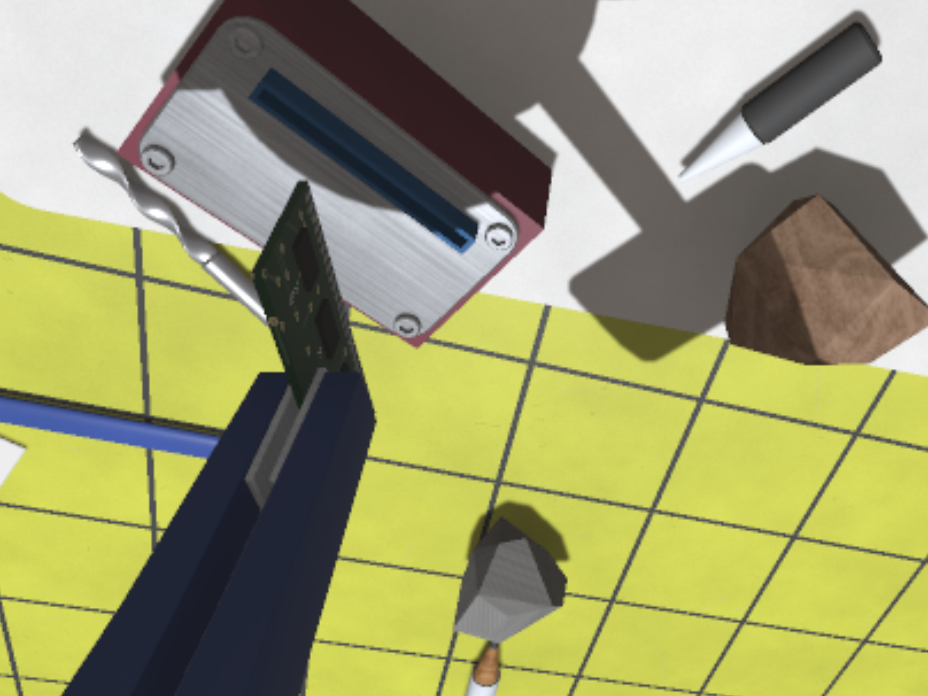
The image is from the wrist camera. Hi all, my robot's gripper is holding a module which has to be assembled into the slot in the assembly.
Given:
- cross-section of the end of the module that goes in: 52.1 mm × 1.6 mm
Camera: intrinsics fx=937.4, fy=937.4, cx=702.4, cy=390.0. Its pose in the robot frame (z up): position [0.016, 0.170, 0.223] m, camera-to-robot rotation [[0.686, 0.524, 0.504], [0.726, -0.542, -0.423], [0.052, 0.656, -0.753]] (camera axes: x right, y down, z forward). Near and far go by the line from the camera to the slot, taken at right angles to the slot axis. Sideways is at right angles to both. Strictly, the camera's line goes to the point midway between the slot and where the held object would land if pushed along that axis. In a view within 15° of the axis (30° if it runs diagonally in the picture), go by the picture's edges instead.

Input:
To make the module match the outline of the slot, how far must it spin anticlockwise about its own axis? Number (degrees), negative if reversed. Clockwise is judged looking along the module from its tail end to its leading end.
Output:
43
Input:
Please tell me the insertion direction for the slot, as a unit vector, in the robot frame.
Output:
[0.00, 0.00, -1.00]
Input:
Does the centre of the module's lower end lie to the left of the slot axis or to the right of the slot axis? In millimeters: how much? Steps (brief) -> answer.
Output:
Leading end at [340, 306], slot at [368, 173]
Gap along the axis ≈ 49.5 mm
Pushed straight in, it lands at [392, 179]
Its miss has a component of 23.7 px to the right
Scale that way ≈ 4.73 px/mm
Offset = 23.7 / 4.73 = 5.0 mm
Answer: Right, 5.0 mm
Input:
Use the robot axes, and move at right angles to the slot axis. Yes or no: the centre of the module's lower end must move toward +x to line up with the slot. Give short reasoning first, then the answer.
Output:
Move to the right ≈ -5.0 mm, along [0.97, 0.26, 0.00]
Move away from the viewer ≈ 1.3 mm, along [0.26, -0.97, 0.00]
x: -5.0 × 0.97 + 1.3 × 0.26 = -4.5 mm
Answer: No
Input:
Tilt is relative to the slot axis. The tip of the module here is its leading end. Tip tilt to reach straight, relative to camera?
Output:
4° toward the camera.
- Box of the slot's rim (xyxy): [256, 88, 468, 248]
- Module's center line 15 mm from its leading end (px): [323, 353]
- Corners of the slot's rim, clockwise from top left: [263, 88], [468, 240], [460, 248], [256, 98]
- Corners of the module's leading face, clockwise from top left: [299, 183], [309, 183], [374, 409], [366, 410]
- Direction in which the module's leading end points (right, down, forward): [-0.11, -0.62, 0.78]
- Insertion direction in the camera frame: [-0.05, -0.66, 0.75]
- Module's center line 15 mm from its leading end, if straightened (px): [320, 356]
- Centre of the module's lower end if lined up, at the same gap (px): [311, 300]
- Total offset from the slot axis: 5.2 mm
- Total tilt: 4°
